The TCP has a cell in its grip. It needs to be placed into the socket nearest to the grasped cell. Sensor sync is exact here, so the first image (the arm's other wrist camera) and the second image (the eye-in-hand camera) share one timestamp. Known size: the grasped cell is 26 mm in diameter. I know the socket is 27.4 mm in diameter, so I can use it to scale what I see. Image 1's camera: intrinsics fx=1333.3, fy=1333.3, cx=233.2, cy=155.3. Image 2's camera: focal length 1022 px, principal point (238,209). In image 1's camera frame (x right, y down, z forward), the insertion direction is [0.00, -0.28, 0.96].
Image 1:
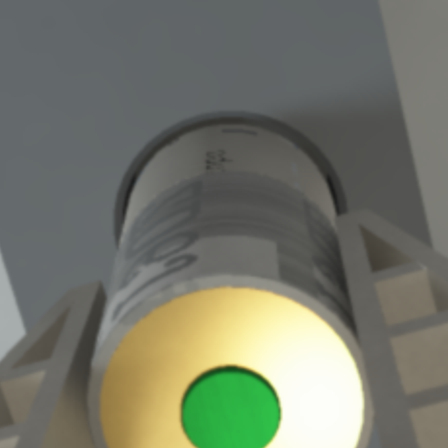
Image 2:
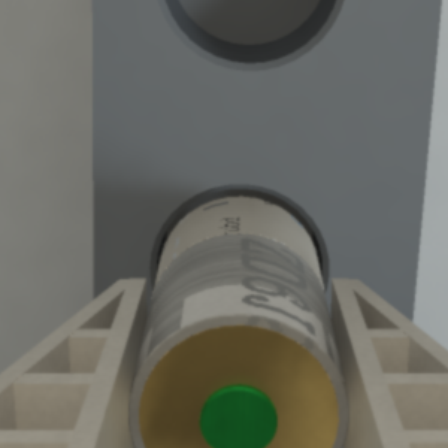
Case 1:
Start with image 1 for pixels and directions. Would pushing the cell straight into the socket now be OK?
Yes. It's lined up and straight, so slide it straight in.
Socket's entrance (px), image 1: (230,224)
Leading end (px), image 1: (231,223)
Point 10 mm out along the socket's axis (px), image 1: (230,252)
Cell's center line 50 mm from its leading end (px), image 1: (231,409)
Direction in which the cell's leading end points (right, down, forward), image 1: [0.00, -0.28, 0.96]
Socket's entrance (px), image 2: (239,270)
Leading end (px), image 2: (239,272)
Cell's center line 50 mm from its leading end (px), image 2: (238,418)
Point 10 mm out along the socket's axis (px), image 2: (239,293)
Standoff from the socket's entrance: 0 mm
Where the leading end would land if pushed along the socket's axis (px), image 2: (239,271)
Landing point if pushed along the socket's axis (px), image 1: (231,223)
